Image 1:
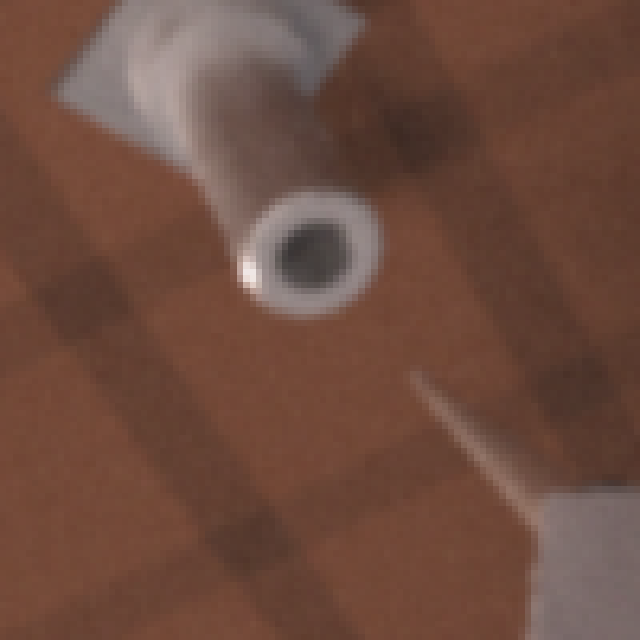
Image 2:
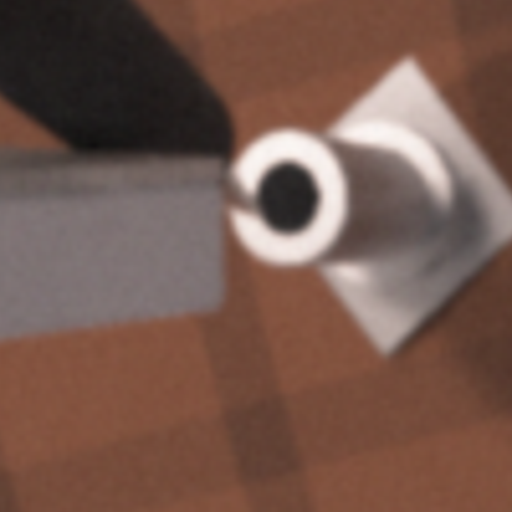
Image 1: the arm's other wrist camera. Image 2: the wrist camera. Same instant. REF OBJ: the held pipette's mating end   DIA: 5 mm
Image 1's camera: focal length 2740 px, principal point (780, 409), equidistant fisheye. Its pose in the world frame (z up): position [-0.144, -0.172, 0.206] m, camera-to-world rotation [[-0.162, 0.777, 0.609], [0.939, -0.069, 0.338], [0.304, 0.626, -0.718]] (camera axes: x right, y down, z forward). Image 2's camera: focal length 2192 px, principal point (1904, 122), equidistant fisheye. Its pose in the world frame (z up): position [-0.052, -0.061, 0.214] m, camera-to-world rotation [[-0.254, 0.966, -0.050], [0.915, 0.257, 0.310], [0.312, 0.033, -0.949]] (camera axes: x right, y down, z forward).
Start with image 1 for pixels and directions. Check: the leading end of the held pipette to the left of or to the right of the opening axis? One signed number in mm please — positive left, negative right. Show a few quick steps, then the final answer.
Tip at (416, 374), opening at (315, 256)
Gap along the axis ≈ 17.3 mm
Pushed straight in, it lands at (352, 258)
Its miss has a component of 31.4 px right
Scale that way ≈ 12.89 px/mm
Offset = 31.4 / 12.89 = 2.4 mm
=> -2.4
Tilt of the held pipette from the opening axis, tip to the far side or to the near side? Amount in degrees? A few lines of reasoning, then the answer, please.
If it were straight, the held pipette would be seen about 37° from end-on
It's seen about 32° from end-on
Its back end leans 37 - 32 = 5° to the near side, so its tip points to the far side
=> 5° to the far side
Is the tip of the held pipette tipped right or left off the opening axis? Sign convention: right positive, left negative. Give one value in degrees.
-10
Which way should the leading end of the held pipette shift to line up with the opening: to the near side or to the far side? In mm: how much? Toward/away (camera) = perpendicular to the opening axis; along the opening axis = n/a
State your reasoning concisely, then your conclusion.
Image 1: tip at (416, 374), opening at (315, 256)
Image 2: tip at (253, 211), opening at (287, 197)
Let g be the gap along the axis, d the offset away from image 1's camera, and s the offset to the right in image 1
s ≈ 2.4 mm
In image 1 it looks 11.1 mm out along the axis: 0.55 g + 0.84 d - 0.01 s = 11.1
In image 2 it looks 1.2 mm across the axis (down is positive): 0.96 d - 0.27 s = 1.2
Solving: g = 17.3 mm, d = 1.9 mm
=> 1.9 mm to the near side
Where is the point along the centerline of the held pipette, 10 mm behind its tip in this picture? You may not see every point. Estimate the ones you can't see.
(473, 426)
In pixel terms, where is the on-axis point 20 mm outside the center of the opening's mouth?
(387, 392)
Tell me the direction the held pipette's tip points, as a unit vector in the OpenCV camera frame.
[-0.50, -0.37, 0.78]
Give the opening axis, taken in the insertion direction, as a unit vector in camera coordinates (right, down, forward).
[-0.39, -0.53, 0.75]
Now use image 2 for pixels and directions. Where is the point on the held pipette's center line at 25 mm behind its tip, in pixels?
(188, 154)
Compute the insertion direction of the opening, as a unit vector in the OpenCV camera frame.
[-0.41, 0.05, 0.91]
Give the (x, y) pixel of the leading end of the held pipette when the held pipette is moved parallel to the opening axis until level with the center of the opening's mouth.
(317, 214)
